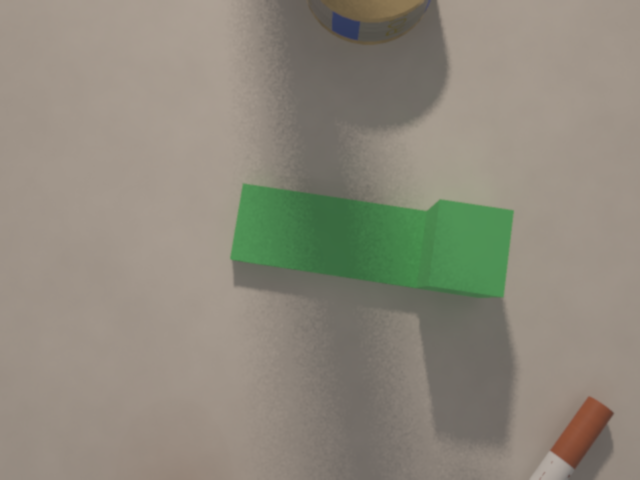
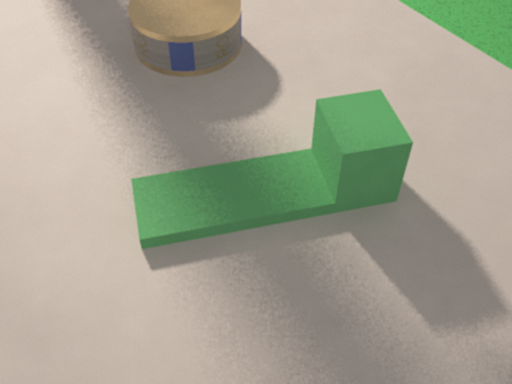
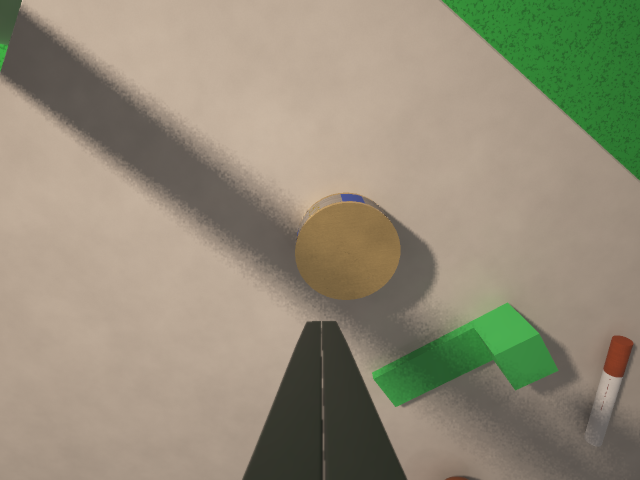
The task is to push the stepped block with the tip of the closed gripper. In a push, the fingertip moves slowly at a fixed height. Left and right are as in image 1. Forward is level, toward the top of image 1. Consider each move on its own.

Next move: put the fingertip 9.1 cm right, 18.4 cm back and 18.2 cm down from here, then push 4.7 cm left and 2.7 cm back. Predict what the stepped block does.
It slides, and turns clockwise by about 5° (seen from above).

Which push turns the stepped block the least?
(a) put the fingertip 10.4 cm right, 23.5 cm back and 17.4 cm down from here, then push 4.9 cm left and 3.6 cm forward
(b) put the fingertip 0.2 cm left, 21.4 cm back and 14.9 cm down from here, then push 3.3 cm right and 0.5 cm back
(b)

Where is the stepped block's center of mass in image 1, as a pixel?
[412, 245]

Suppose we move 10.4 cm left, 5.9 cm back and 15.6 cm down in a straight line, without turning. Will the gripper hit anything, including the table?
No.

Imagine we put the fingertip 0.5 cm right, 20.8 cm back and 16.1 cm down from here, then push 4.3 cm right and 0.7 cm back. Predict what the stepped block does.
It slides, and turns clockwise by about 15° (seen from above).

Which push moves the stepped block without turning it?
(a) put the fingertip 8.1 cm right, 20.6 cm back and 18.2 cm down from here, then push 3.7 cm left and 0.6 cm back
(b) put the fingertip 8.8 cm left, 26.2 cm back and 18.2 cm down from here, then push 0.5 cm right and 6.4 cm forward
(a)
